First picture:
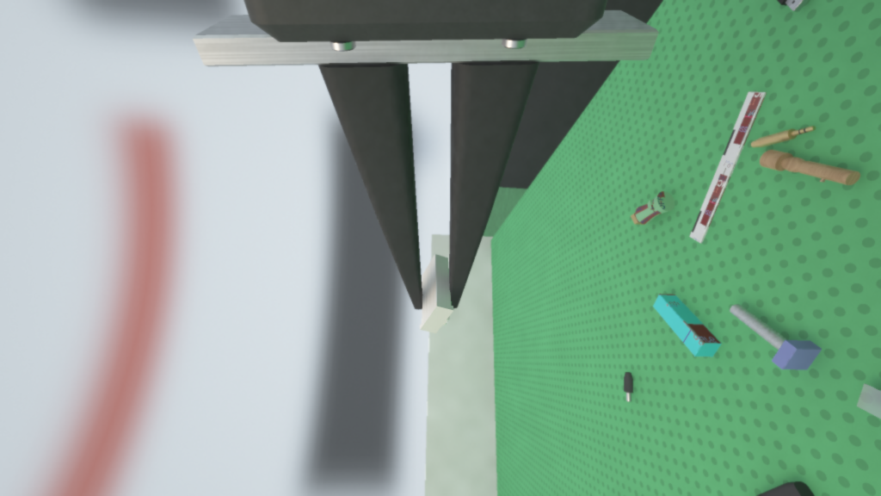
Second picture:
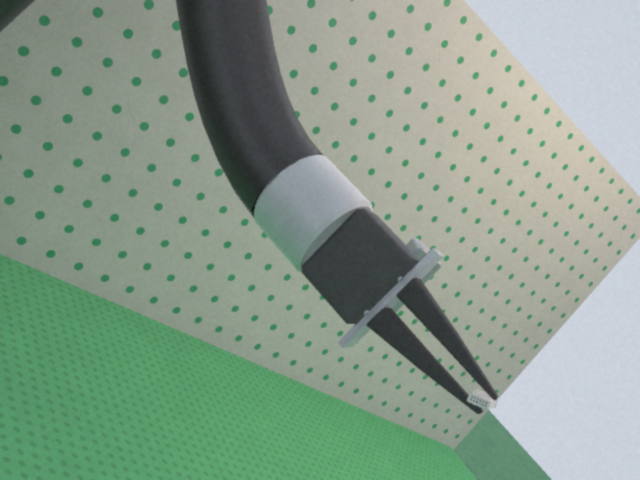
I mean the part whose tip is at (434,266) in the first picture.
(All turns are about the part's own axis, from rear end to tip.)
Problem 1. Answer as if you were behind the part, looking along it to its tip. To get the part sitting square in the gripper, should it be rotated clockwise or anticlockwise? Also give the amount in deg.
anticlockwise, 25°
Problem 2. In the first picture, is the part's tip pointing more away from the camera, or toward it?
away
